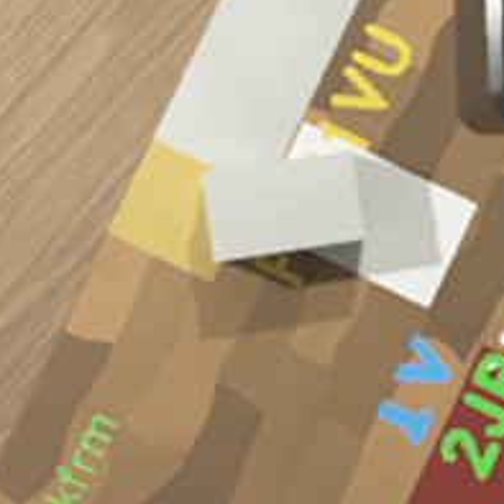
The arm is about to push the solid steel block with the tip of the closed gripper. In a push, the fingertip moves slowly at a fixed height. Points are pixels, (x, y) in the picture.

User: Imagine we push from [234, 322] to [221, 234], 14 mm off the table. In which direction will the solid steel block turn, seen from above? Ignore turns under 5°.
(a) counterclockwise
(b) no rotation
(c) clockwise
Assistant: c
